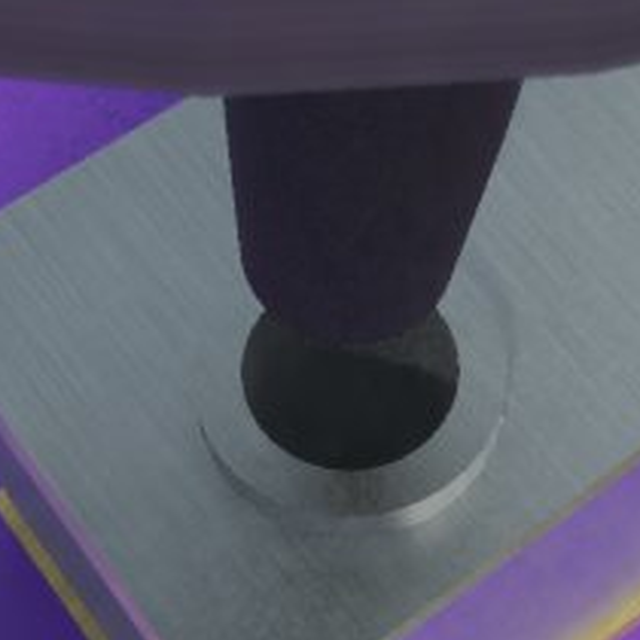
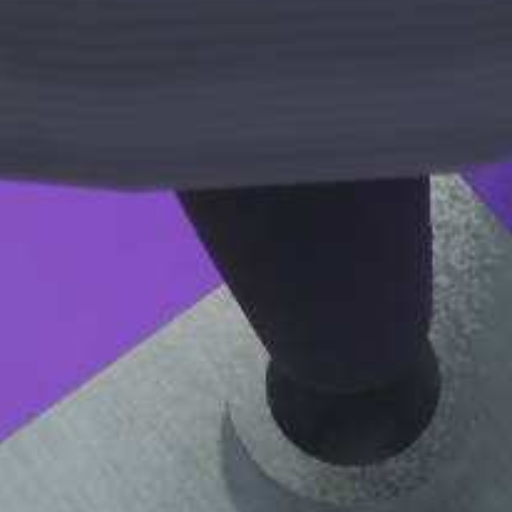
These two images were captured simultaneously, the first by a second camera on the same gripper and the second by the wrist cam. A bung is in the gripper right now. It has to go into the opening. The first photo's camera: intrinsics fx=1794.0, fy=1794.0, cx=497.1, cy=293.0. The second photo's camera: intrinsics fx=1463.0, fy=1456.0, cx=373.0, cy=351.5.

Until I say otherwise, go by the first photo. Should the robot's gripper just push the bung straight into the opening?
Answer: No. Swing the bung's tail end 4° to the left and 3° further from the camera, pivoting on its tip. Then guide it straight in.
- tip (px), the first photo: (348, 245)
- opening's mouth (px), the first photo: (350, 368)
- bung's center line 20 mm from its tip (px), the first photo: (365, 111)
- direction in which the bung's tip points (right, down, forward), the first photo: [-0.13, 0.40, 0.91]
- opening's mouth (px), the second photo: (352, 381)
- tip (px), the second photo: (344, 310)
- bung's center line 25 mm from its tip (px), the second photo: (309, 187)
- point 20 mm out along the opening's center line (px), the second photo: (346, 319)
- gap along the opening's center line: 22 mm
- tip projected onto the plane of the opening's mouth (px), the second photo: (351, 381)
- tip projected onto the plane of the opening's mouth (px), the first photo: (352, 368)
